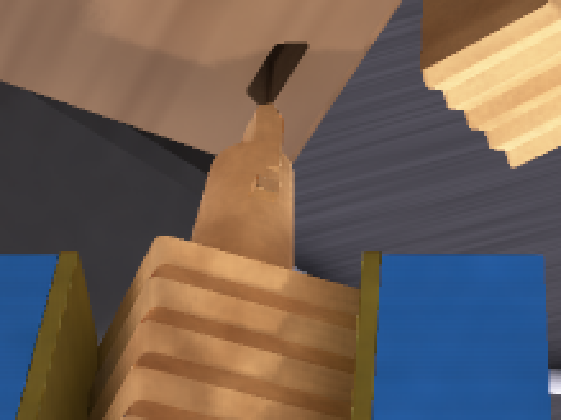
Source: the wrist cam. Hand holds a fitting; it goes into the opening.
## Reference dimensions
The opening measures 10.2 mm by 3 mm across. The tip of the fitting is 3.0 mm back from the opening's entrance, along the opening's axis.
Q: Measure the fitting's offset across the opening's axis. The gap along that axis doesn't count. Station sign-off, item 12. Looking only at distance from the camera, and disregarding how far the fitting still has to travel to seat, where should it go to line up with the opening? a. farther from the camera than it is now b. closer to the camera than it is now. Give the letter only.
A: b
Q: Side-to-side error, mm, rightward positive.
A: -0.9 mm
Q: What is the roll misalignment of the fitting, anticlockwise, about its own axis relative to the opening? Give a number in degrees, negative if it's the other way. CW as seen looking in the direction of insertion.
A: 3.0
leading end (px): [258, 118]
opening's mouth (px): [274, 73]
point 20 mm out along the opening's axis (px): [250, 241]
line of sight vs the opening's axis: 45.3°
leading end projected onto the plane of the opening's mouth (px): [262, 96]
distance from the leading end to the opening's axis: 3.4 mm
